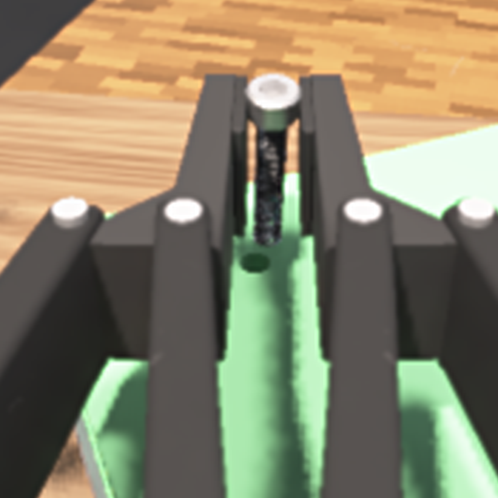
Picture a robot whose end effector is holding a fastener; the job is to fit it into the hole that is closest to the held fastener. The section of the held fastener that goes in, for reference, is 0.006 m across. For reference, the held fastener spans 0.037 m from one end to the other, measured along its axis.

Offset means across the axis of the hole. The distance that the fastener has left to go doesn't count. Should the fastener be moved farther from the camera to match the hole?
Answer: No
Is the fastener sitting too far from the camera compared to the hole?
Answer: Yes
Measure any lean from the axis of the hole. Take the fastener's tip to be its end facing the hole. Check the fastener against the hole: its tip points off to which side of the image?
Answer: Left
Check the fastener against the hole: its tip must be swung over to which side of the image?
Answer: Right
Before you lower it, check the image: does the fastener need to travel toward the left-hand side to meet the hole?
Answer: Yes
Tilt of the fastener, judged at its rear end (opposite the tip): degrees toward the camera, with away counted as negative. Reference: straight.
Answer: 8°
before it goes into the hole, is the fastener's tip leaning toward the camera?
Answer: no
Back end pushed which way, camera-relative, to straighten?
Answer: Away from the camera.
